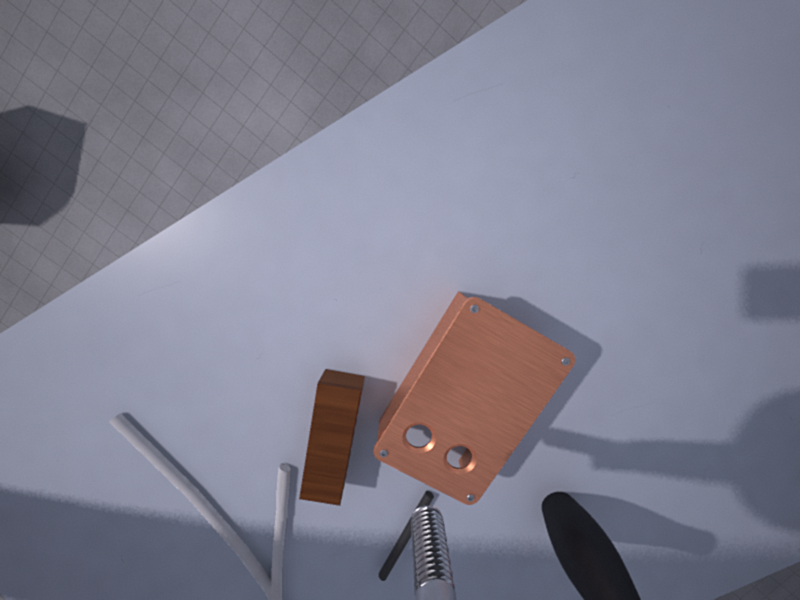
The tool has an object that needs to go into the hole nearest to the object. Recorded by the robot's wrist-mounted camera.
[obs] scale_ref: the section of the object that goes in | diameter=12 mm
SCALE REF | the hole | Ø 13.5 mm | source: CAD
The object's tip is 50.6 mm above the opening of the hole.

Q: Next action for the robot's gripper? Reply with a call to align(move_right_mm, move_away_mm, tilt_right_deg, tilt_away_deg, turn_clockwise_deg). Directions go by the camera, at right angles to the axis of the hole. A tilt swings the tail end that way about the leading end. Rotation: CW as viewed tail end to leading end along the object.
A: align(0.4, 0.3, 0, 0, 0)

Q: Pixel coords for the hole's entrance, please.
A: [419, 437]

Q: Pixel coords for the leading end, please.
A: [426, 518]

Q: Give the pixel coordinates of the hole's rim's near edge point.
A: [417, 425]

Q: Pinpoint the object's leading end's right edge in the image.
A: [442, 516]

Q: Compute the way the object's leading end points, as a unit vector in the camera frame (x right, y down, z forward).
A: [-0.01, -0.18, 0.98]

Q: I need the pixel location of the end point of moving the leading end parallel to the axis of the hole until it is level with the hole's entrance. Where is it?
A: [418, 437]
